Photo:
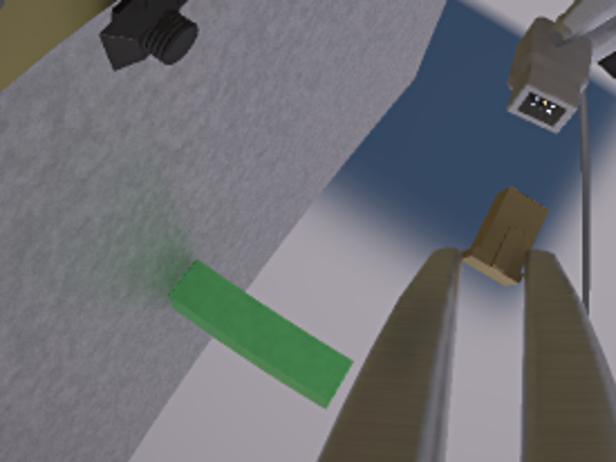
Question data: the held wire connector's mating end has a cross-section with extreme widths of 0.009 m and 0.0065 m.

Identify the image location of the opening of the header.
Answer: (542, 109)

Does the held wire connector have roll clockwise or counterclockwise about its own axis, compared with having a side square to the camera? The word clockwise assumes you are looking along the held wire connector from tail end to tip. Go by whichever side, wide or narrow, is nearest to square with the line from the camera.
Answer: Clockwise

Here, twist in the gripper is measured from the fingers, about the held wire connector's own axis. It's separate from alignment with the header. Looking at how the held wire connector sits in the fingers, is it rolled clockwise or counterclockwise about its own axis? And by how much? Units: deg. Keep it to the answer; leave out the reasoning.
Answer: 26.6° clockwise

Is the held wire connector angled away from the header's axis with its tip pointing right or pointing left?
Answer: Right

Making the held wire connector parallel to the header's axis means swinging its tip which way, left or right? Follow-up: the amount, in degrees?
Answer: 13.7° left

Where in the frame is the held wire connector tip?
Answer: (523, 200)

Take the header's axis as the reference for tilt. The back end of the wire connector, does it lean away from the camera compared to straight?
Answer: Yes

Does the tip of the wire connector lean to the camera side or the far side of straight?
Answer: It leans to the camera side, by 14.7°.

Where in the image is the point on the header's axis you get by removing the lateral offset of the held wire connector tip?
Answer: (523, 200)

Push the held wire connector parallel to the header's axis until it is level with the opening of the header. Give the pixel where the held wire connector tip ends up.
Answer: (541, 110)
